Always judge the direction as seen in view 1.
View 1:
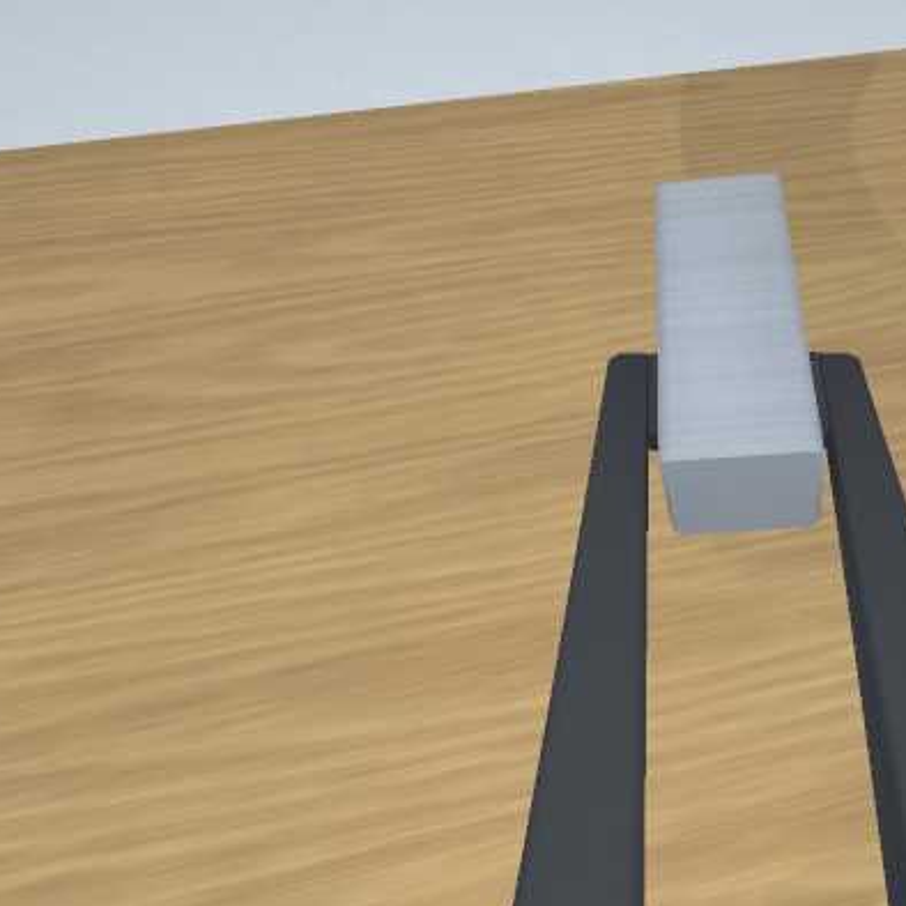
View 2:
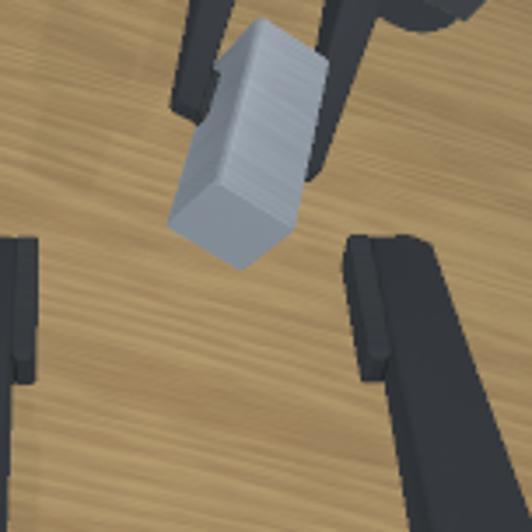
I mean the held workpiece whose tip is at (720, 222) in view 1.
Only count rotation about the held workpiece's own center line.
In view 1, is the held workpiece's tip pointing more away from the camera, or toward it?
away
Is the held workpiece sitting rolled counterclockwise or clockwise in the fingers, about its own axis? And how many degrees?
counterclockwise, 6 deg
